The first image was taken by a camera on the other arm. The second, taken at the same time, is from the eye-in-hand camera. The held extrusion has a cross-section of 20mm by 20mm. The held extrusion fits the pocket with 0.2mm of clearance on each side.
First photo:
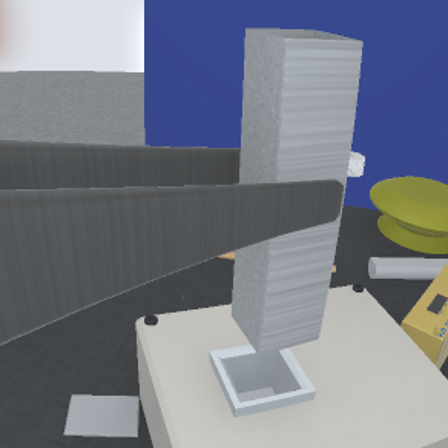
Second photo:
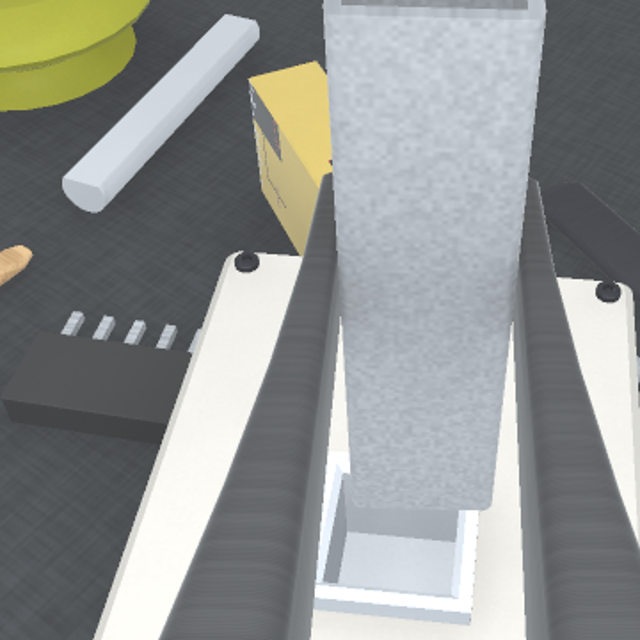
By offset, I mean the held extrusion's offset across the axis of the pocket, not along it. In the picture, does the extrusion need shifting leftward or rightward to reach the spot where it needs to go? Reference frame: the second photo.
It needs shifting leftward.
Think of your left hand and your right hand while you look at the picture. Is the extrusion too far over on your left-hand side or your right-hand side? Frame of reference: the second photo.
It's too far over on the right-hand side.
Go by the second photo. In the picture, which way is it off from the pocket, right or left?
right
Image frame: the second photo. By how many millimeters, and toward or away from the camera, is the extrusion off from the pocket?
0.6 mm toward the camera.
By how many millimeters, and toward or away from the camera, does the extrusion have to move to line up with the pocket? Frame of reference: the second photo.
0.6 mm away from the camera.
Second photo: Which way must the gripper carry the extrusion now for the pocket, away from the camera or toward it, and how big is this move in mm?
Away from the camera, 0.6 mm.
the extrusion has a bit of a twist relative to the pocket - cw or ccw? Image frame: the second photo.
ccw
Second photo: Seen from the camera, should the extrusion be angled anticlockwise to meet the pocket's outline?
No
